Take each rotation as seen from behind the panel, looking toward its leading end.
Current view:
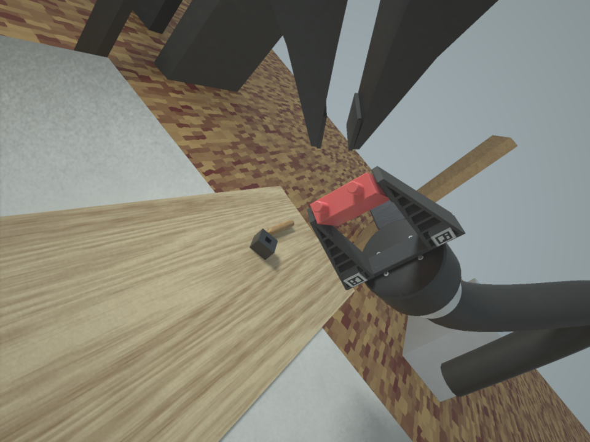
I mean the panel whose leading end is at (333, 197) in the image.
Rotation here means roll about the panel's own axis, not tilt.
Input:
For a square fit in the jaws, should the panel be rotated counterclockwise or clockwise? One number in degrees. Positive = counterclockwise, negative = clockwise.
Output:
-4
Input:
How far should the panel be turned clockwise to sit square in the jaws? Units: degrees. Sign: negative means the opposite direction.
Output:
4
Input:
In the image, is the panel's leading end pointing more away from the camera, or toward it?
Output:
toward
